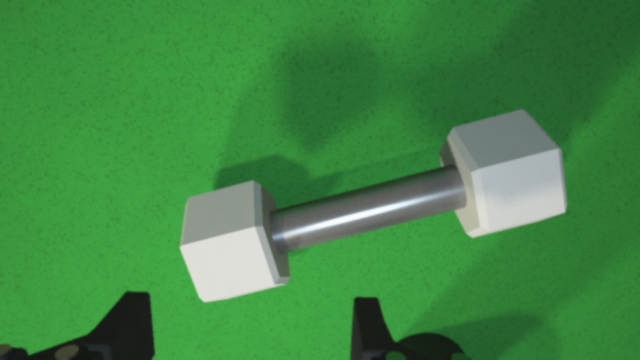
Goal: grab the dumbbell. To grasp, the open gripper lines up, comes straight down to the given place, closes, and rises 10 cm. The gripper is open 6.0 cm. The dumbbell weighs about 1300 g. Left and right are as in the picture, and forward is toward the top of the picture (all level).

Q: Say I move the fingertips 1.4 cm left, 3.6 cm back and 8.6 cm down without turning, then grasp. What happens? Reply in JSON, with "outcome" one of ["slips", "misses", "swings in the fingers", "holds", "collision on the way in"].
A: {"outcome": "slips"}
